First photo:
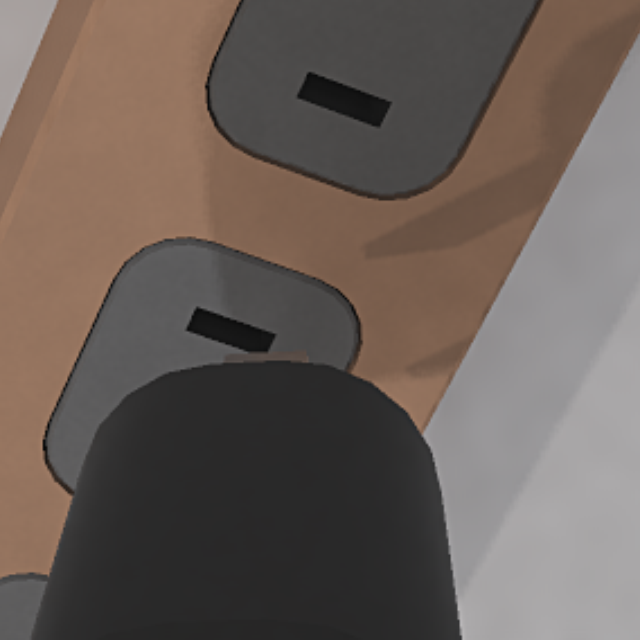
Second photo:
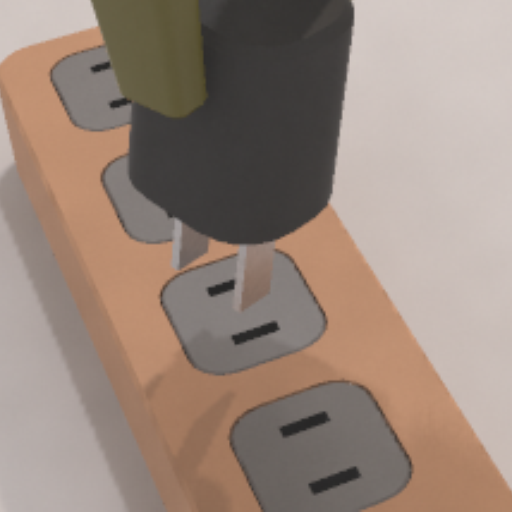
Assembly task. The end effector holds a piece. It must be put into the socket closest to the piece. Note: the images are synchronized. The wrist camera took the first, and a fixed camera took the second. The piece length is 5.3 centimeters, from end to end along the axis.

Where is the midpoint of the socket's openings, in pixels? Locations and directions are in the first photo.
(201, 394)
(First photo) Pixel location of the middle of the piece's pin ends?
(273, 436)
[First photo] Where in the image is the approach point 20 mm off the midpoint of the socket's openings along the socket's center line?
(217, 547)
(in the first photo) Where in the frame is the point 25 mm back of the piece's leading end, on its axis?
(261, 604)
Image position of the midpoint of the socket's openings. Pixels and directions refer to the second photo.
(242, 308)
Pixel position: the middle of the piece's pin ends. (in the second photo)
(220, 281)
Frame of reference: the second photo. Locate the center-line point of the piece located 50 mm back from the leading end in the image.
(246, 9)
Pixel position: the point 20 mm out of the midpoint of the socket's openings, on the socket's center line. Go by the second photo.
(224, 206)
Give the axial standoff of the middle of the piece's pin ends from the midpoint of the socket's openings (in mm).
10.3 mm
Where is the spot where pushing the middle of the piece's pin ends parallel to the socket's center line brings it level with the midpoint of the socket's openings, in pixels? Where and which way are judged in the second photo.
(229, 333)
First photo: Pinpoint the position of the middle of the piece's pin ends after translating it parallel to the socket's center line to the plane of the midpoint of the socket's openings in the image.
(261, 364)
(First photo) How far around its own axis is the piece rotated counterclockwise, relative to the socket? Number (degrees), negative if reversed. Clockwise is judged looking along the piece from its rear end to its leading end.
28
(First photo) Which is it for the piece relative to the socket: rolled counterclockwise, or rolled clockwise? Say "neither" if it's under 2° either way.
counterclockwise
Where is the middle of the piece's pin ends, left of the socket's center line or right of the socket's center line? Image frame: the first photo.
right
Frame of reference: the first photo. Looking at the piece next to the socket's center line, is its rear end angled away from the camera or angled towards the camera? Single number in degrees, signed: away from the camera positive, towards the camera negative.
-11
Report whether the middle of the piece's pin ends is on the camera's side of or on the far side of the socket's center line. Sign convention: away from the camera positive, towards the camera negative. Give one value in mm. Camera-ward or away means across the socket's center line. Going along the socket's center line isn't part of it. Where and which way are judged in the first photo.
-2.1
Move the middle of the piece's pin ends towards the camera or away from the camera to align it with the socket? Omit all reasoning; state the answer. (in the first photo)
away
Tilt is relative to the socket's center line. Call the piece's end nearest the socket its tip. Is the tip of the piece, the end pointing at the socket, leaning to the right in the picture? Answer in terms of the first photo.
Yes
